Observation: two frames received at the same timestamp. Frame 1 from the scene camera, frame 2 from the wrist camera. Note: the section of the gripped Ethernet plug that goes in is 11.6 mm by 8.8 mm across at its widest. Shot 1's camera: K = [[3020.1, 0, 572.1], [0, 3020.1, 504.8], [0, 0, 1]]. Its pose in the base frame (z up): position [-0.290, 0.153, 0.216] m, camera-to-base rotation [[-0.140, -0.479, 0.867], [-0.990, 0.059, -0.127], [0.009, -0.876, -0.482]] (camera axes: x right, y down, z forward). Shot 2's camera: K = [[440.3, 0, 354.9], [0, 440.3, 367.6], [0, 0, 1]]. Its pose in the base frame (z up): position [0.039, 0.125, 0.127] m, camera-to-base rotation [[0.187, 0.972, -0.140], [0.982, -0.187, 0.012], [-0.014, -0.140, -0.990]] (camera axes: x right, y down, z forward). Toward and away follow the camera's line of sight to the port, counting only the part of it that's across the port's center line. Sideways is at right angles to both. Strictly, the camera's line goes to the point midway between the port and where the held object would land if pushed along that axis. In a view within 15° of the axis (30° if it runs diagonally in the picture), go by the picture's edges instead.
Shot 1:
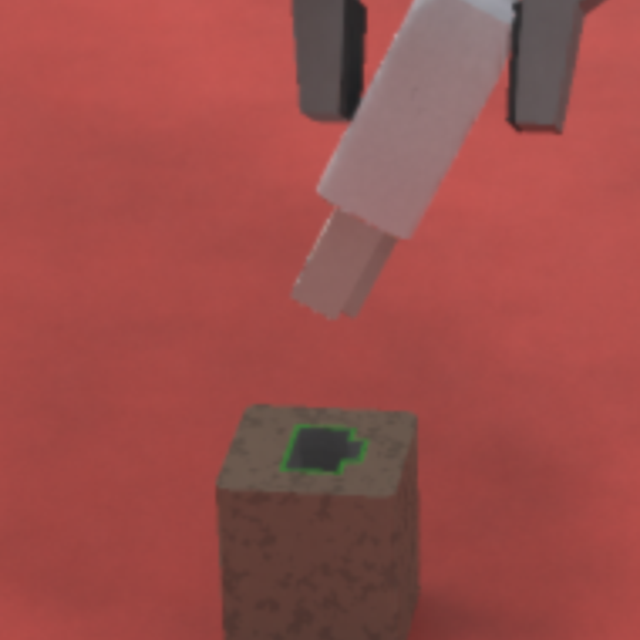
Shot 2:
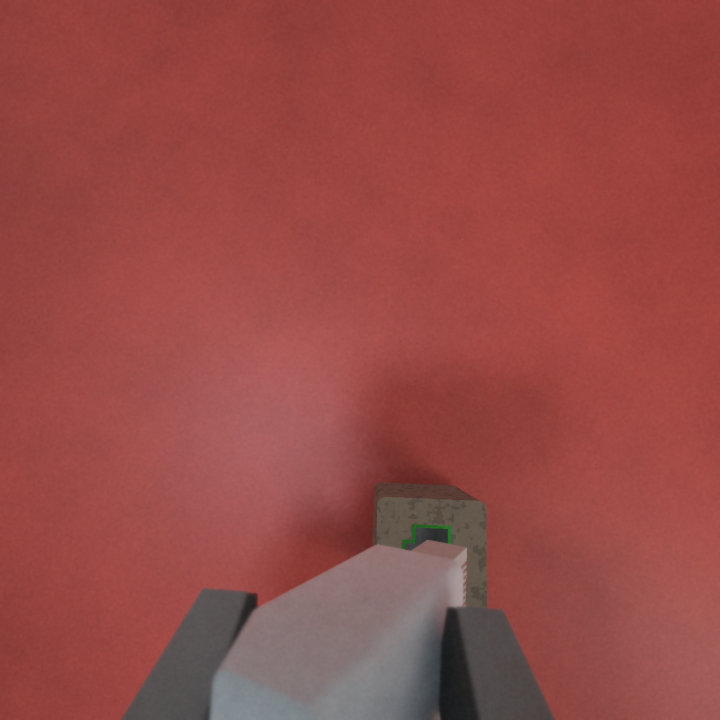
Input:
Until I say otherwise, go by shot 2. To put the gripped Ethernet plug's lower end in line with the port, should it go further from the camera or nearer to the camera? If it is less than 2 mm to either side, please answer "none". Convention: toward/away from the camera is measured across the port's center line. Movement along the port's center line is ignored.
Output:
further
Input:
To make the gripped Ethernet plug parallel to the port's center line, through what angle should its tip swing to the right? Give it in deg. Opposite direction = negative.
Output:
-24
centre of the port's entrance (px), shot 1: [318, 449]
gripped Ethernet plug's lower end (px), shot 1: [319, 292]
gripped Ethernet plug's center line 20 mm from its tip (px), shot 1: [387, 166]
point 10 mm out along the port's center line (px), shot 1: [316, 382]
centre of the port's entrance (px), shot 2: [431, 557]
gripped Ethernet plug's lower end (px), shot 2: [446, 580]
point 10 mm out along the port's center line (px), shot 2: [439, 572]
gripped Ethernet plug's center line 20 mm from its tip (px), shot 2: [398, 628]
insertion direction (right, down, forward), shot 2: [0.01, 0.14, 0.99]
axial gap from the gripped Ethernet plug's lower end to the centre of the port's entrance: 24.5 mm
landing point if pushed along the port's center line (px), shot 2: [424, 542]
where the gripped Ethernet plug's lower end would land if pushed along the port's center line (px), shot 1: [325, 460]
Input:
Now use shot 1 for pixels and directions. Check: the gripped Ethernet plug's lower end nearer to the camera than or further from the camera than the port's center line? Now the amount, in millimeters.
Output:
3.3 mm nearer
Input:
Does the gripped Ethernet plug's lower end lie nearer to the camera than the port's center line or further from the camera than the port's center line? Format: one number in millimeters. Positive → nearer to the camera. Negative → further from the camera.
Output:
3.3
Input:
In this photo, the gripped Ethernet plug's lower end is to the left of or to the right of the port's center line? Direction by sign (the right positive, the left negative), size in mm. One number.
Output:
0.9
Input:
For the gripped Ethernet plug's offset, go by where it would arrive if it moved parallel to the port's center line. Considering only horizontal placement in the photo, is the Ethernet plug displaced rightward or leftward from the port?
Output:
It's displaced rightward.
